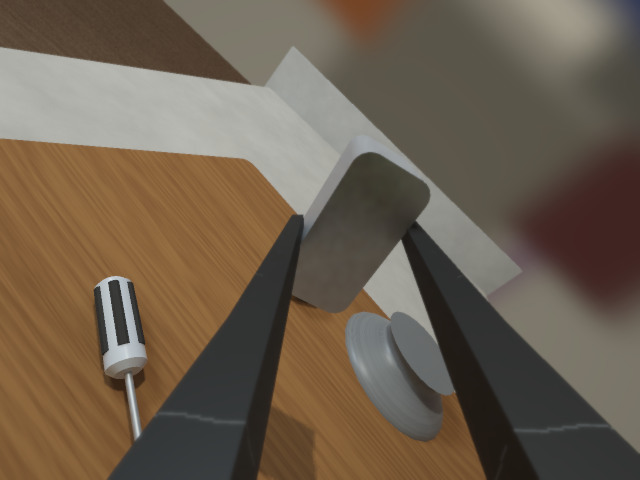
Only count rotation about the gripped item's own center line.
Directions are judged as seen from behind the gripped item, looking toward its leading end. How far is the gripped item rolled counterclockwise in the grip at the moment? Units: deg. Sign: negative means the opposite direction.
-31.1
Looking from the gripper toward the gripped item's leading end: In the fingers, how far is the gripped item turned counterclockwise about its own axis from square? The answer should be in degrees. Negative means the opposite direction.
-31.1
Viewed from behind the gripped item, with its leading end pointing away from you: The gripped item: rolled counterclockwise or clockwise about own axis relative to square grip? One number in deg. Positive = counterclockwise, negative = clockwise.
-31.1
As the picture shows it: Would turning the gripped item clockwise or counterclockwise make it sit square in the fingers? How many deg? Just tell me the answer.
Counterclockwise, 31.1°
